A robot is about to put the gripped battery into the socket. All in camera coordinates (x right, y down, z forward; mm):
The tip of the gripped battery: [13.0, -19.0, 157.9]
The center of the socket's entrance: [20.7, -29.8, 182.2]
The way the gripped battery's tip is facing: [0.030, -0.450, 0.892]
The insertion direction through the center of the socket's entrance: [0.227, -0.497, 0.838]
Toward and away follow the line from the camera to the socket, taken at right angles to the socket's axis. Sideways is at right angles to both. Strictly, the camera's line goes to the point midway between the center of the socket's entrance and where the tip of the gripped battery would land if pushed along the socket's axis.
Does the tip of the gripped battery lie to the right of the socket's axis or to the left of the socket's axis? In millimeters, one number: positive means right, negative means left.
-2.3

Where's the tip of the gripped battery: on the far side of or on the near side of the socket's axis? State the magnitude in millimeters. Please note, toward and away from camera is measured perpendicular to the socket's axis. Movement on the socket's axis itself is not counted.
Near side, 2.5 mm

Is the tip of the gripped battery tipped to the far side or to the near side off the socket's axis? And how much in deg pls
Far side, 7°

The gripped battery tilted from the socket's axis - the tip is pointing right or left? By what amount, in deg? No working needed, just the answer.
Left, 10°
